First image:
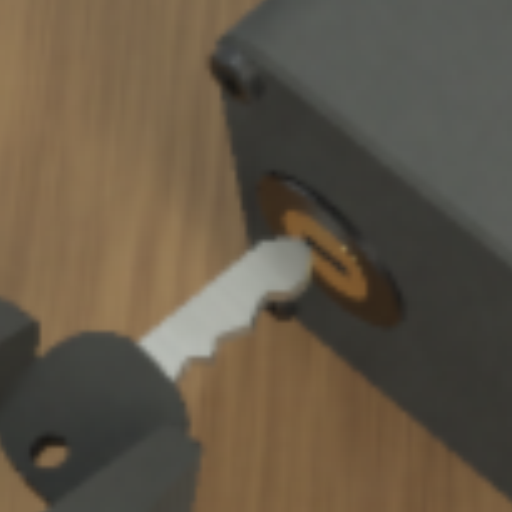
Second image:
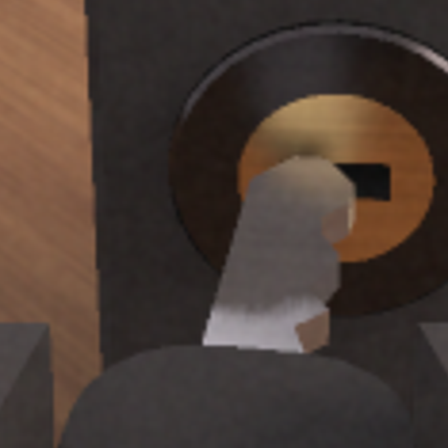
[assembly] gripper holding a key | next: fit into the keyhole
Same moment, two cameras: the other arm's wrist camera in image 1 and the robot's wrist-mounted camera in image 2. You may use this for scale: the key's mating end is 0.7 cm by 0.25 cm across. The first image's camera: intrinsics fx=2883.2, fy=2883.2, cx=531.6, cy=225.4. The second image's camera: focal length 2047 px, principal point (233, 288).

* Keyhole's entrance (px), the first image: (325, 254)
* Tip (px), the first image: (306, 249)
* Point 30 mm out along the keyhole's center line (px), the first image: (132, 434)
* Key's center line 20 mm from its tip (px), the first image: (167, 362)
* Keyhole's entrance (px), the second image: (335, 180)
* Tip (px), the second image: (310, 173)
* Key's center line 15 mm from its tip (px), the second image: (276, 308)
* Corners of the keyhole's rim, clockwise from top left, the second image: (281, 160), (391, 164), (389, 200), (281, 196)
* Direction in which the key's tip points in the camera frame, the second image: [0.17, -0.59, 0.79]
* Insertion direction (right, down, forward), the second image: [0.07, -0.54, 0.84]
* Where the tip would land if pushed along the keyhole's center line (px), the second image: (311, 163)
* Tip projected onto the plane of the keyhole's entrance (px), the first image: (314, 240)

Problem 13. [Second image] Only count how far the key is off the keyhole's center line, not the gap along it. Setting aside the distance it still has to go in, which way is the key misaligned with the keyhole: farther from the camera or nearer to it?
Nearer

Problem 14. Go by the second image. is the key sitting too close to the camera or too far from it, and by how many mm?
too close to the camera, 1.2 mm

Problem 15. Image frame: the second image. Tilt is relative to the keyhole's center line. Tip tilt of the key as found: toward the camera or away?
As found, the tip is tilted 4.0° toward the camera.

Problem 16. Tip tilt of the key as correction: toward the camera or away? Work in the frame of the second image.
As correction, the tip should be tilted 4.0° away from the camera.

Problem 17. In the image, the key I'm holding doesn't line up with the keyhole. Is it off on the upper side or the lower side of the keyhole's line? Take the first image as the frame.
upper

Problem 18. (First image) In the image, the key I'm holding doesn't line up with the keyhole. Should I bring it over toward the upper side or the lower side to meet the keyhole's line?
lower
